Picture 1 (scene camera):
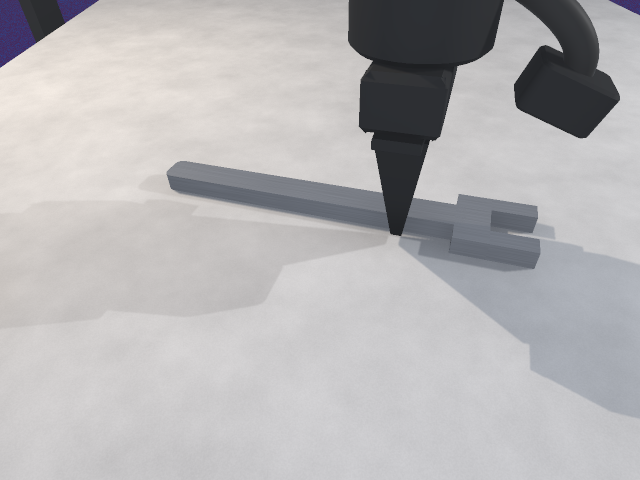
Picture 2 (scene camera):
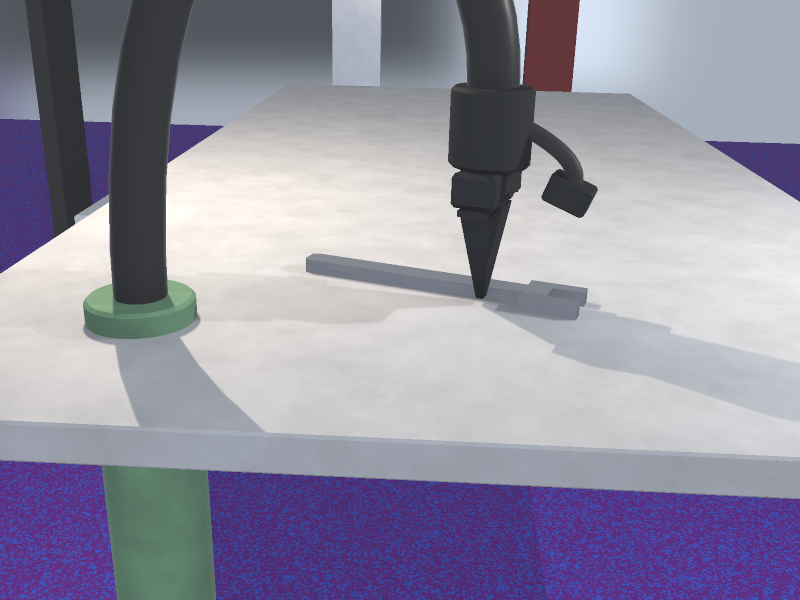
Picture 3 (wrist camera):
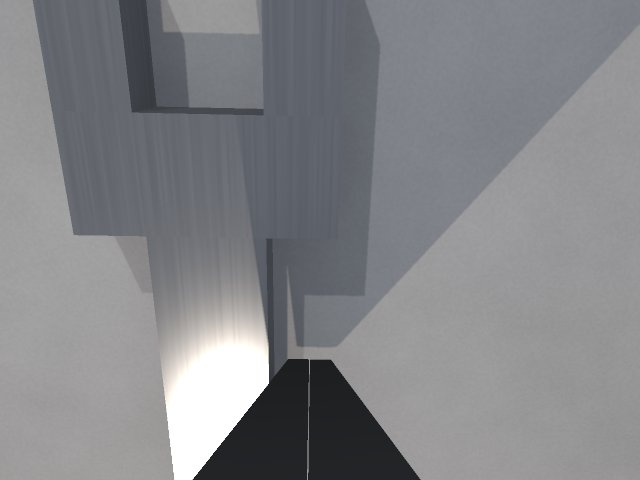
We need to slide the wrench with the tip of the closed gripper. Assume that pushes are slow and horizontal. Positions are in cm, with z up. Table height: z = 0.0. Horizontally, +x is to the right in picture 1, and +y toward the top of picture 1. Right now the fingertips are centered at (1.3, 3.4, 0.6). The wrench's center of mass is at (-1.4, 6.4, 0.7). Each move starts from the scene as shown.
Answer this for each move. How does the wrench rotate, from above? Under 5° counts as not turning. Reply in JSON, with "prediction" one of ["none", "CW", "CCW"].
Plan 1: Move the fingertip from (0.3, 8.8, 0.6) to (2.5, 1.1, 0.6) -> {"prediction": "CW"}
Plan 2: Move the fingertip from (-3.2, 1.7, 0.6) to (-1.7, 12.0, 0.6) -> {"prediction": "CW"}
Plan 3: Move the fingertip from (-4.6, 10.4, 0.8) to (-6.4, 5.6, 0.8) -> {"prediction": "CCW"}
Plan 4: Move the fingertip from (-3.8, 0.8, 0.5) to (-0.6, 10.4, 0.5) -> {"prediction": "CW"}
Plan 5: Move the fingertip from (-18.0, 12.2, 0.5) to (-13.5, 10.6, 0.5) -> {"prediction": "none"}
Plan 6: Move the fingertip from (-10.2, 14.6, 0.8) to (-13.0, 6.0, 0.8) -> {"prediction": "CCW"}
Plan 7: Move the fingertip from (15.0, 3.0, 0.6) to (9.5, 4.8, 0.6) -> {"prediction": "none"}
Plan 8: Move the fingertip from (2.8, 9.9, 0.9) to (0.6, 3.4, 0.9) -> {"prediction": "CW"}
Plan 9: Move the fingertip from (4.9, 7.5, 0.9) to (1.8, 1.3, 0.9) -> {"prediction": "CW"}
